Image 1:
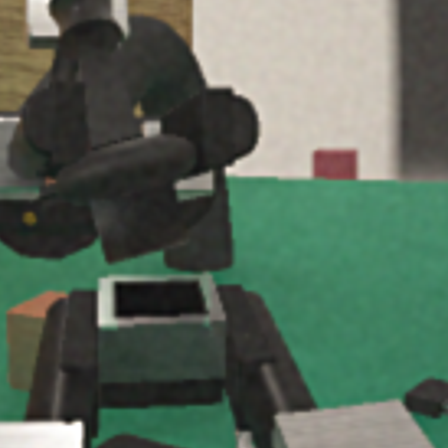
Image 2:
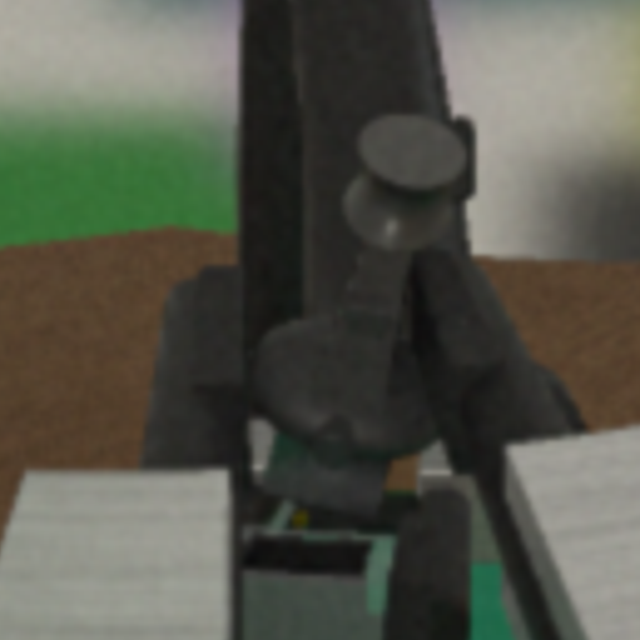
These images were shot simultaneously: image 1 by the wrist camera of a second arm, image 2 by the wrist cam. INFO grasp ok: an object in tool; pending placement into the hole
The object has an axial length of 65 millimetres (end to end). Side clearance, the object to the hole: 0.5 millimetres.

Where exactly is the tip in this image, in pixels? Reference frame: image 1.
(148, 253)

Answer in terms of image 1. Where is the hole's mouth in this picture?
(158, 297)

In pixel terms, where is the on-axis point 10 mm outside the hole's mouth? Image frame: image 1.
(158, 261)

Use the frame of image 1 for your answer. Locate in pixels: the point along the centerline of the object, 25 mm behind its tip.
(121, 154)

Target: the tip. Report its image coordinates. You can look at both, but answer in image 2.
(324, 480)

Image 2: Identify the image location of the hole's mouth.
(305, 554)

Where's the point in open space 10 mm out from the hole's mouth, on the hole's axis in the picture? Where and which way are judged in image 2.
(306, 502)

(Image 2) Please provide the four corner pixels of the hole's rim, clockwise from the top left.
(257, 534), (369, 541), (358, 575), (234, 567)

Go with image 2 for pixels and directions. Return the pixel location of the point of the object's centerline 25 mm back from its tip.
(357, 363)

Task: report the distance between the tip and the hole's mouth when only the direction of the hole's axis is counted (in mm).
13

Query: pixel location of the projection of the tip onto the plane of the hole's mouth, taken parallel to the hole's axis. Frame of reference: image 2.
(322, 550)

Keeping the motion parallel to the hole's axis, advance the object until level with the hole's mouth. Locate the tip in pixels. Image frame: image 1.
(148, 303)

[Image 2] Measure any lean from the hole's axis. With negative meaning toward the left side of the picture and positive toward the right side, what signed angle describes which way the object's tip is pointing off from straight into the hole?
-11°

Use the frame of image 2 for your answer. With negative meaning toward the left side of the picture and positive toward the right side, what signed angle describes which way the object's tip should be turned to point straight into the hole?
+11°

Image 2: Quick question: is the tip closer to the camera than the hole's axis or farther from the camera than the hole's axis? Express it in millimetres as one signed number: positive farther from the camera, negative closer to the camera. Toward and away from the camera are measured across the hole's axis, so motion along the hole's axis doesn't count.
3

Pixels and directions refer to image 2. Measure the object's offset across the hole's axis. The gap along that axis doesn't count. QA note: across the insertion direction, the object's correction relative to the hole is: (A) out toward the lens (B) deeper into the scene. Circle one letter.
A

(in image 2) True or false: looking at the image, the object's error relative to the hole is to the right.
True

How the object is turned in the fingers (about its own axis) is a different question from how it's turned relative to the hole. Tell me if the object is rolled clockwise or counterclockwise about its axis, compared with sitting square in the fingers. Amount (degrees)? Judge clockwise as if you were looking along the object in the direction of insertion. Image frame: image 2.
13° clockwise

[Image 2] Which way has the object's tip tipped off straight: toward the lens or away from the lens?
Away from the lens, by 21°.

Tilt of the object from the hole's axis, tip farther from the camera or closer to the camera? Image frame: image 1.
Closer

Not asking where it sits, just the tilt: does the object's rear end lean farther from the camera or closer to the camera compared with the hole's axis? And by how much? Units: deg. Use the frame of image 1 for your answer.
19° farther
